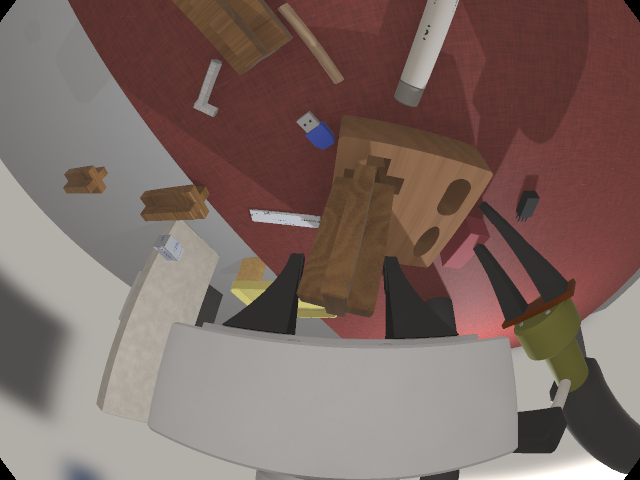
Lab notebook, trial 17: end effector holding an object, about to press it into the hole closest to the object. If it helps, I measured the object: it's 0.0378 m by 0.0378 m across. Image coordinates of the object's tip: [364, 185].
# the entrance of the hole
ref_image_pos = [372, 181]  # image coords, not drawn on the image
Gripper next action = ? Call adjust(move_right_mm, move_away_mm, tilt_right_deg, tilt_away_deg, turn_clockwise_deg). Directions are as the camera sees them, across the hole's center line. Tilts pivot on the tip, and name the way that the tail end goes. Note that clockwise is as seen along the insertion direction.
adjust(5.6, 3.8, 10, -7, 8)
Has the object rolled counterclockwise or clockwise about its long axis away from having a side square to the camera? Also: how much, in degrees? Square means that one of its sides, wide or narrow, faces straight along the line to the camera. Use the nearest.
counterclockwise, 5 deg
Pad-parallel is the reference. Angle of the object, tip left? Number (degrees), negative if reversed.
-11
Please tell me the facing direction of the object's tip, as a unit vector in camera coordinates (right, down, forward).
[0.27, -0.84, 0.47]
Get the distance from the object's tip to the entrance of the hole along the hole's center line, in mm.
9 mm
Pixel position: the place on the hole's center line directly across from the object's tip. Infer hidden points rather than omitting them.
[373, 190]
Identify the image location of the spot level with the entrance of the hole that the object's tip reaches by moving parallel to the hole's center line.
[364, 177]
